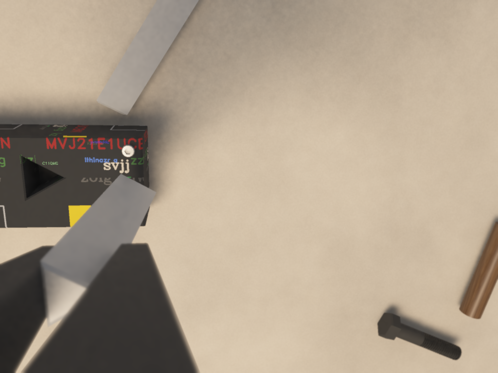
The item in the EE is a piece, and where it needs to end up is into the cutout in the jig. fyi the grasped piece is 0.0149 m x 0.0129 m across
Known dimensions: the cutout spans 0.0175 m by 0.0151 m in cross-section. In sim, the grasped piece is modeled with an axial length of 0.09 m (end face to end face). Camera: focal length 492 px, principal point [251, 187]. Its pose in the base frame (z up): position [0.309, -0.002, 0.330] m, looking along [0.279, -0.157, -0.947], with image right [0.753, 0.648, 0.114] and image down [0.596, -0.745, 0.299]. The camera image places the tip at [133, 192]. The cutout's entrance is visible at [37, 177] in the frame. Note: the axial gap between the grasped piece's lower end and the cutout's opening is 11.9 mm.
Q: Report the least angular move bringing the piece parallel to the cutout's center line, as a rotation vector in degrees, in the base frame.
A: [2, 5, 0]
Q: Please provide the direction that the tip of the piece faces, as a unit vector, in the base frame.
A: [0.08, -0.03, -1.00]
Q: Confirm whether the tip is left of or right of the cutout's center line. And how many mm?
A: 38.6 mm right
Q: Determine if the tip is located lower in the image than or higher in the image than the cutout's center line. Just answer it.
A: lower
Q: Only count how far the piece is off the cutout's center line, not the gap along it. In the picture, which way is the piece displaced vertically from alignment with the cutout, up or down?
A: Down
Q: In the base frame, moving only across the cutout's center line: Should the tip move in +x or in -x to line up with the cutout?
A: -x
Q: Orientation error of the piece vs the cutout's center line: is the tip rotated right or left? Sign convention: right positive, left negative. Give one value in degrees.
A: 2
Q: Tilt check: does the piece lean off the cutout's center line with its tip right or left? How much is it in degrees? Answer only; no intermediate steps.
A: 2 degrees right
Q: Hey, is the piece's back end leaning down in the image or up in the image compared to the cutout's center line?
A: up
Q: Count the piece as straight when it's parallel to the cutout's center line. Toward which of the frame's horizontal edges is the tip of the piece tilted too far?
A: Toward the bottom edge
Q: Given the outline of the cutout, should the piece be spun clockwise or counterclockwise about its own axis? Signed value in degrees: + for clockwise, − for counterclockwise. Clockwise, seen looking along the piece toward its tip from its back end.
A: 2
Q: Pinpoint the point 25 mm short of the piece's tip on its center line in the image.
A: [121, 210]
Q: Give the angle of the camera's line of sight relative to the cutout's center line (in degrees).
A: 23
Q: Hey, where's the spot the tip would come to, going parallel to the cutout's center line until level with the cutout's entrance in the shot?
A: [137, 183]
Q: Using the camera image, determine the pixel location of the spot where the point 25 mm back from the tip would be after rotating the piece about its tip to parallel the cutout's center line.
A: [125, 215]
